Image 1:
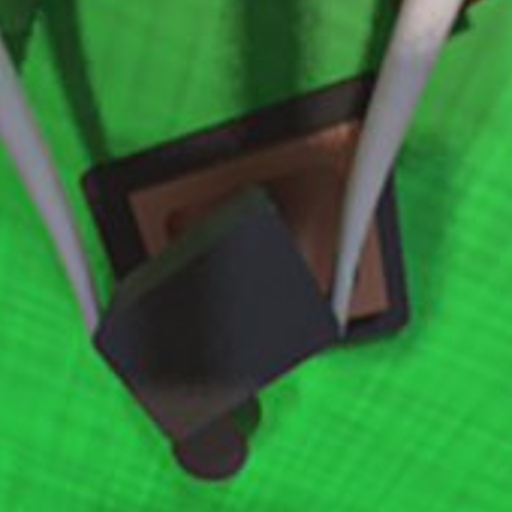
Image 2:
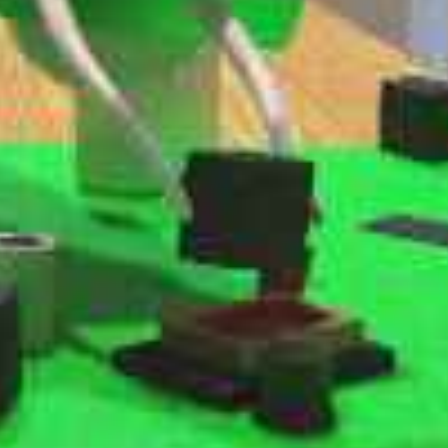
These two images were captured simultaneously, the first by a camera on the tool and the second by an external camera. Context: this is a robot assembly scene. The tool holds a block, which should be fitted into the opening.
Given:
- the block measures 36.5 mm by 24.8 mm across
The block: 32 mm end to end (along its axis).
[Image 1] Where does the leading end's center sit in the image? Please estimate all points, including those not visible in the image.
(213,289)
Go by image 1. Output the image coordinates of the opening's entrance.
(261,253)
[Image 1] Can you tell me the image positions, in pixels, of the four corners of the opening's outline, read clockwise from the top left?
(158,213), (338,157), (361,292), (197,333)
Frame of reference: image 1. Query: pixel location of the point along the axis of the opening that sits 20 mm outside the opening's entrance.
(253,283)
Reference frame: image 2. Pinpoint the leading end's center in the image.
(240,263)
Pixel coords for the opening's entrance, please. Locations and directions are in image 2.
(262,317)
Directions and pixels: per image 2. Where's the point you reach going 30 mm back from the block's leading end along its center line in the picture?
(251,162)
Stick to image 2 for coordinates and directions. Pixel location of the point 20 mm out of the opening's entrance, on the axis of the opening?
(263,253)
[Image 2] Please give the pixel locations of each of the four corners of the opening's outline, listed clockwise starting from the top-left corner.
(182,318), (281,297), (342,317), (242,340)
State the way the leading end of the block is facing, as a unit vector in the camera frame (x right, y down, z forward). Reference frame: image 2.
[-0.13, 0.97, 0.18]
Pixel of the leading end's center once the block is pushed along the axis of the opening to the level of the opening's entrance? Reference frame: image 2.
(240,322)
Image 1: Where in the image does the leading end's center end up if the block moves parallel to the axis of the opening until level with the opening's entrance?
(224,262)
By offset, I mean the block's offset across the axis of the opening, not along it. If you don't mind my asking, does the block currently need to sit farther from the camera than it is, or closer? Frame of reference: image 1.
closer
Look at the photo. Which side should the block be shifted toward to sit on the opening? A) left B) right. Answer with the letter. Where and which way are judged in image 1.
B
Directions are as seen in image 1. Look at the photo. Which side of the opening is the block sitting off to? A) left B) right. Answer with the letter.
A
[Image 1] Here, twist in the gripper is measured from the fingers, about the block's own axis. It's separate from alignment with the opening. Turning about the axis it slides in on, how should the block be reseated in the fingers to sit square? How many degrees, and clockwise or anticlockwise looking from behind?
31 degrees clockwise
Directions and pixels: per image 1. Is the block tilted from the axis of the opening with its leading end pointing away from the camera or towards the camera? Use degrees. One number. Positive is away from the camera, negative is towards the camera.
8
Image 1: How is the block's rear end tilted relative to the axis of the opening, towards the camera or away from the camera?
Towards
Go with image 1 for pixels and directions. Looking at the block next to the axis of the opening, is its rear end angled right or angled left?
Right
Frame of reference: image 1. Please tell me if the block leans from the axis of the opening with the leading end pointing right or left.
Left
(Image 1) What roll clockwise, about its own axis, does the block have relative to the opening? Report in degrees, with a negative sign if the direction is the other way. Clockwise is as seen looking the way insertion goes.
-18
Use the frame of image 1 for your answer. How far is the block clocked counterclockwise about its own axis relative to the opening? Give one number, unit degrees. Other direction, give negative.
18
